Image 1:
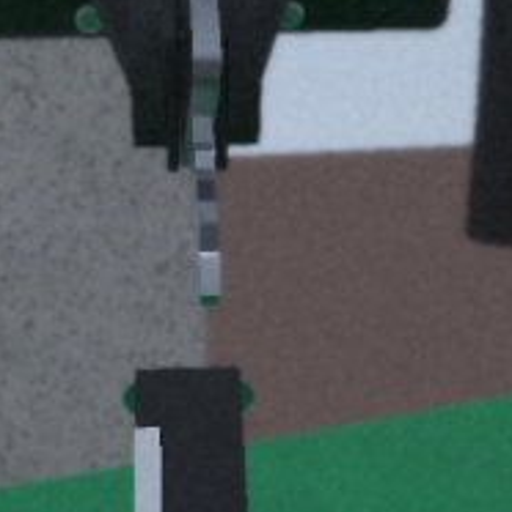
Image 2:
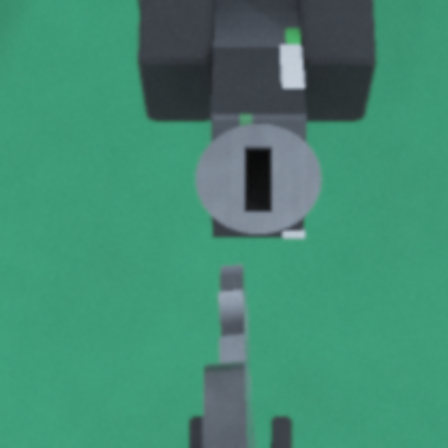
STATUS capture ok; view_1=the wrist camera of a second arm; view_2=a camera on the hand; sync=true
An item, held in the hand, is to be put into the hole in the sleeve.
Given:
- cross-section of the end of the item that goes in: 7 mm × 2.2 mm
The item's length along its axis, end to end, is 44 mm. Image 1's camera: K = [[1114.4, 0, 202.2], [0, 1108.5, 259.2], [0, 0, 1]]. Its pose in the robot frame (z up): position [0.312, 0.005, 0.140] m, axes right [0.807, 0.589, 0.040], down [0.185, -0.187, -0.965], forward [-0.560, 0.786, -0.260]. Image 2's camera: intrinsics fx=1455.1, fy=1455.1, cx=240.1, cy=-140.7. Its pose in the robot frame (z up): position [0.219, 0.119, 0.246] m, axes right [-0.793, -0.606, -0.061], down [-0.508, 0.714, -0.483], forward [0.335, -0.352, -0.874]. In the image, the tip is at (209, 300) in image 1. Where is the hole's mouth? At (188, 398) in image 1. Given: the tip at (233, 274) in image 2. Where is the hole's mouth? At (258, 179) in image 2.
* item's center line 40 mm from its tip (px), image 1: (193, 28)
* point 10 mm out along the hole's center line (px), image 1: (186, 311)
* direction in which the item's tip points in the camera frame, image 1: [0.05, 0.84, -0.54]
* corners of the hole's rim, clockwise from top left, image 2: (244, 146), (272, 146), (271, 211), (244, 211)
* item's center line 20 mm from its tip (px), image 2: (236, 417)
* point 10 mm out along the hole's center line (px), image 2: (259, 233)
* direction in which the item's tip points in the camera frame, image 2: [-0.02, -0.32, 0.95]
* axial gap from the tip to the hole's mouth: 13 mm
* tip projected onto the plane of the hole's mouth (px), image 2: (233, 202)
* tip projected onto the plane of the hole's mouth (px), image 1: (214, 409)
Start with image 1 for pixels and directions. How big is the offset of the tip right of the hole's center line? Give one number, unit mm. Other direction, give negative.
3
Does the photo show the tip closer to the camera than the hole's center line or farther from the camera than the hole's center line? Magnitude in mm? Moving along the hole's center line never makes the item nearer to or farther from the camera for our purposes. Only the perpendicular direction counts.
farther, 3 mm
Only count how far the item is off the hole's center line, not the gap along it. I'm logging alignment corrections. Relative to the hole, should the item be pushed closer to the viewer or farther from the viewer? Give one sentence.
It should be pushed closer to the viewer.
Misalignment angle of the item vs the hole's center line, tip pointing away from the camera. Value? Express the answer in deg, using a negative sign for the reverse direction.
0.1
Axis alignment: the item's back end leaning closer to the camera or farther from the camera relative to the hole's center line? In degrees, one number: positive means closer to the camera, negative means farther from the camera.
0.1
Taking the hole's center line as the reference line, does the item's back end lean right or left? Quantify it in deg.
left, 1.0°
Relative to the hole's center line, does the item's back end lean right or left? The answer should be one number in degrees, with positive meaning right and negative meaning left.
-1.0
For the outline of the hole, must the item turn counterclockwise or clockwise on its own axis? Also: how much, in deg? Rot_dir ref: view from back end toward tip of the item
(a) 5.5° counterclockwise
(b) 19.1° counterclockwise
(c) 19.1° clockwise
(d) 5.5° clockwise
d
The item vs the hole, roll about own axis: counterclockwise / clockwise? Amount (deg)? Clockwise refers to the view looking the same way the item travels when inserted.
counterclockwise, 5.5°
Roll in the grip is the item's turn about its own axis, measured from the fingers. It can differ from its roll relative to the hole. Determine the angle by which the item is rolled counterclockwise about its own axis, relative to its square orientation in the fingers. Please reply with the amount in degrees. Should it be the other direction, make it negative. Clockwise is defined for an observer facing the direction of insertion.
5.5
